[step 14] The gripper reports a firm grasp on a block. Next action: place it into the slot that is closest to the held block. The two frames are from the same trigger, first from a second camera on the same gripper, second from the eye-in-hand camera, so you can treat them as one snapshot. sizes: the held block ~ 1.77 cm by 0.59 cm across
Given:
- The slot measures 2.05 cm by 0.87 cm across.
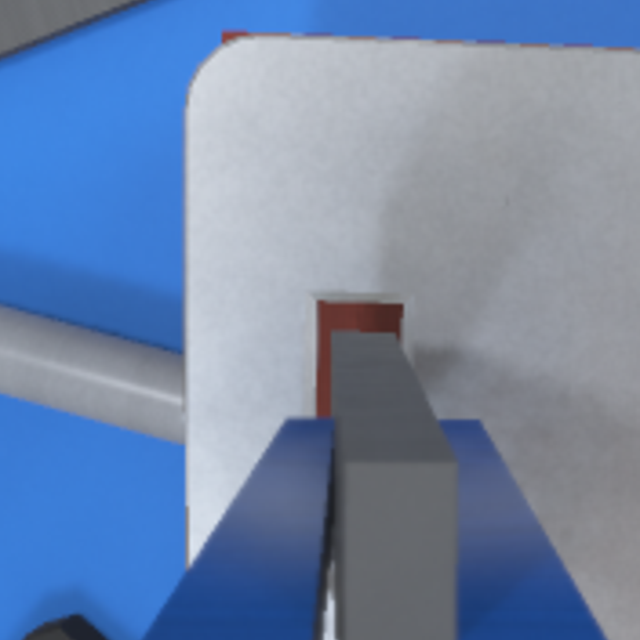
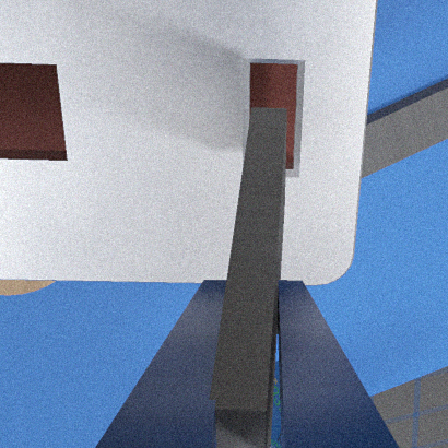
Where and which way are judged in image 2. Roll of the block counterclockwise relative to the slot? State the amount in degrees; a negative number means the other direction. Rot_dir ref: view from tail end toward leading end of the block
1
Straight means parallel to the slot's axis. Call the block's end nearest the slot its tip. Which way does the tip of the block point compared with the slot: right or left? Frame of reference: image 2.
Right
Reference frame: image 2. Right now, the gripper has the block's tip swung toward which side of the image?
Right
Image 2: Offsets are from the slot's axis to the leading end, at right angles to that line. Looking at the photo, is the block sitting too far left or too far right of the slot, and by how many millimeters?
Too far left, 0.7 mm
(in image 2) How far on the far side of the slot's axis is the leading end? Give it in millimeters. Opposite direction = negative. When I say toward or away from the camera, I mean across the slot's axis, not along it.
0.8
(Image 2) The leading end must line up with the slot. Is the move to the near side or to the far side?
near side
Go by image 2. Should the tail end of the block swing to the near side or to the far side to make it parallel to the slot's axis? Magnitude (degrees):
4° to the near side
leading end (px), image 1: (361, 425)
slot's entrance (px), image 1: (357, 403)
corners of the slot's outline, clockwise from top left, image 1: (316, 302), (403, 305), (397, 501), (312, 498)
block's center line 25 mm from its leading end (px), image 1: (370, 472)
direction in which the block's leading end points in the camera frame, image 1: [-0.09, -0.18, 0.98]
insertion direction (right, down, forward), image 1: [-0.04, -0.25, 0.97]
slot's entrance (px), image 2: (272, 120)
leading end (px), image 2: (269, 155)
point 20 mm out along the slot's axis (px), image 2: (273, 165)
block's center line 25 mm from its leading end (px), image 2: (261, 234)
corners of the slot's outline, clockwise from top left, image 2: (249, 64), (298, 66), (293, 172), (248, 170)
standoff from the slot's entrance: 14.2 mm
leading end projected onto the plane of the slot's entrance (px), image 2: (268, 124)
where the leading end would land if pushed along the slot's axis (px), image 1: (364, 395)
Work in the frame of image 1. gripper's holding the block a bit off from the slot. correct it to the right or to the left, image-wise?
to the left
